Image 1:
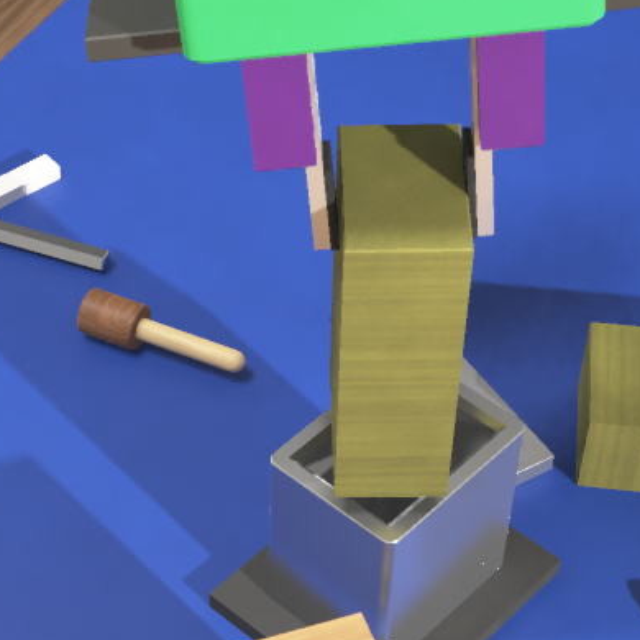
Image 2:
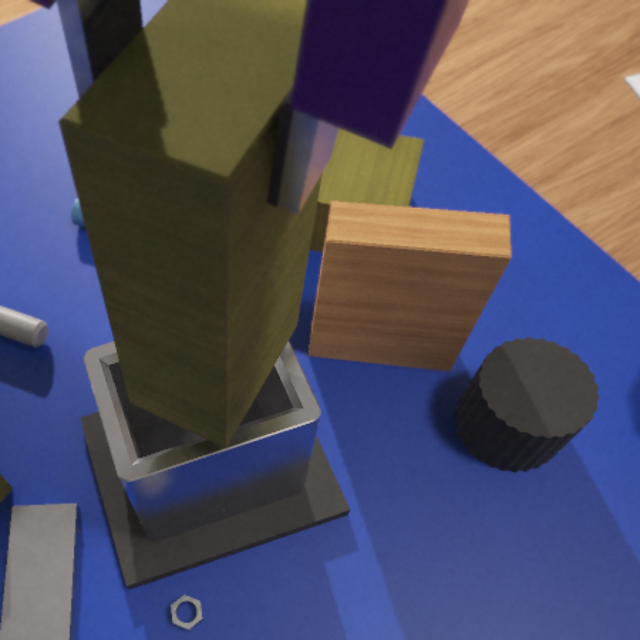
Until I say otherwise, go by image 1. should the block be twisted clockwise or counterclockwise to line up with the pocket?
clockwise
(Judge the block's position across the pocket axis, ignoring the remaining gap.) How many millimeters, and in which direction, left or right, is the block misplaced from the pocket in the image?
3.3 mm, left
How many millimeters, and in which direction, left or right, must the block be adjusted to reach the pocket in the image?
3.3 mm, right
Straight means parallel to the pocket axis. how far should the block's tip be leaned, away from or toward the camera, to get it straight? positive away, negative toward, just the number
-2°
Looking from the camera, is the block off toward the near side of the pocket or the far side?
Near side
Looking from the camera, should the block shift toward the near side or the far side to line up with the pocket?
Far side
